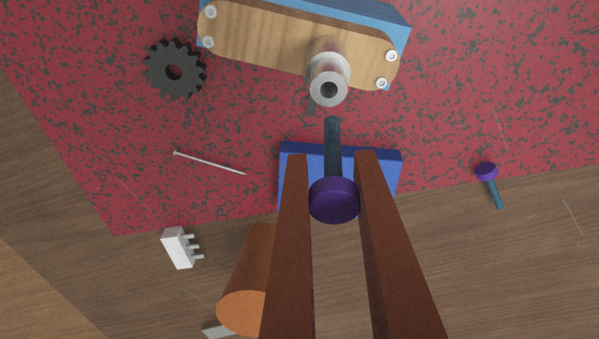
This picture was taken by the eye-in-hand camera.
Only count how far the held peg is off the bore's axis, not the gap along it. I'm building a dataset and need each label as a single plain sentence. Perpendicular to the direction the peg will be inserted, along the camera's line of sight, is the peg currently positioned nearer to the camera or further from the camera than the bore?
It is positioned further from the camera.

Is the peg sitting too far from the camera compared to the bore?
Yes

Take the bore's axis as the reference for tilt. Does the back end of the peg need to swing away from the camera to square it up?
No

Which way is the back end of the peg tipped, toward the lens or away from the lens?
Away from the lens

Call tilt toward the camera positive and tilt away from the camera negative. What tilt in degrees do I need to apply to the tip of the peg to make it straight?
-10°
